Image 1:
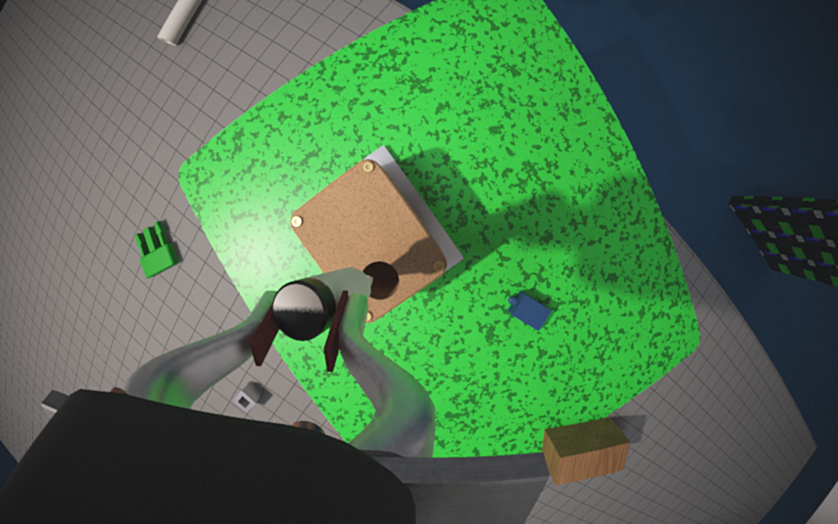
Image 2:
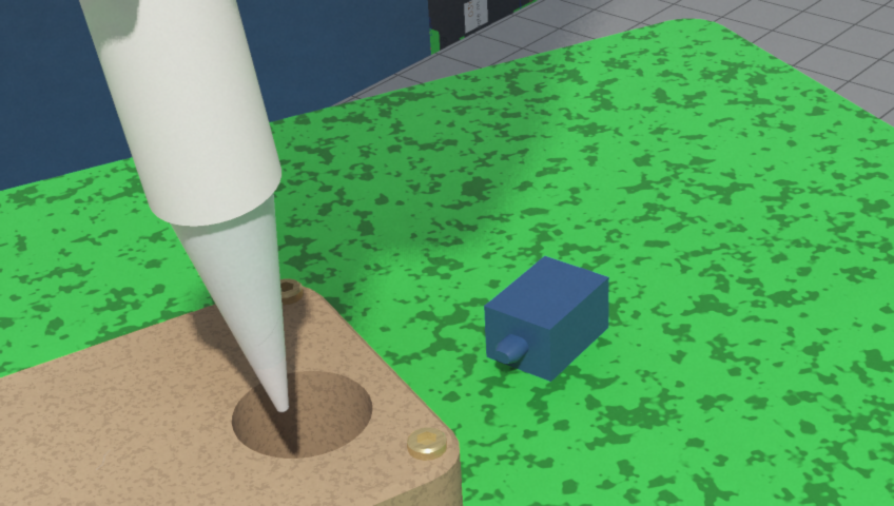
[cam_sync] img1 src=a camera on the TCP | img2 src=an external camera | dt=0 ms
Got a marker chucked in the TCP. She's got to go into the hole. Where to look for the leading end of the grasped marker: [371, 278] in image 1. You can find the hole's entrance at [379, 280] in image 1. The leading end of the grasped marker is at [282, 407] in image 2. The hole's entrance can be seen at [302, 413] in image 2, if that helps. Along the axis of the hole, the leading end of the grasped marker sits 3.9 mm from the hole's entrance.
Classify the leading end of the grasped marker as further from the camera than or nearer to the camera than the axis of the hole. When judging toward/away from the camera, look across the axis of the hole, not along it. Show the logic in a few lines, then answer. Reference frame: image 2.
Image 2: leading end at [282, 407], hole at [302, 413]
Image 1: leading end at [371, 278], hole at [379, 280]
Let g be the gap along the axis, d the offset away from image 2's camera, and s the offset to the right in image 2
s ≈ -2.7 mm
In image 2 it looks 1.2 mm out along the axis: 0.79 g + 0.61 d = 1.2
In image 1 it looks 0.8 mm out along the axis: 0.22 g - 0.63 d + 0.74 s = 0.8
Solving: g = 3.9 mm, d = -3.1 mm
Final answer: Nearer
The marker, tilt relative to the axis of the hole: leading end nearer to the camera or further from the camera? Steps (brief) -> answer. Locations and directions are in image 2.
If it were straight, the marker would be seen about 53° from end-on
It's seen about 49° from end-on
Its rear end leans 53 - 49 = 4° nearer to the camera, so its leading end points further from the camera
Final answer: Further
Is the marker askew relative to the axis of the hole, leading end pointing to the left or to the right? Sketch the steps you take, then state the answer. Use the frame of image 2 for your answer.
Leading end at [282, 407]
50 mm back along its center line: [195, 120]
If it were straight, that would be at [239, 97]
The difference has a component of 46.5 px to the left
At about 7.98 px/mm, that's 46.5 / 7.98 = 5.8 mm
Its rear end leans asin(5.8 / 50) = 7° that way, so its leading end points to the right
Final answer: Right
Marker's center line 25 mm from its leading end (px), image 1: [359, 284]
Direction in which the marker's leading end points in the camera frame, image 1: [0.10, -0.06, 0.99]
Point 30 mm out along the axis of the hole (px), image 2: [279, 241]
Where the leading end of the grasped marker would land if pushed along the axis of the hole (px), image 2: [285, 428]
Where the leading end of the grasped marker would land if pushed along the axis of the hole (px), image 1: [372, 277]
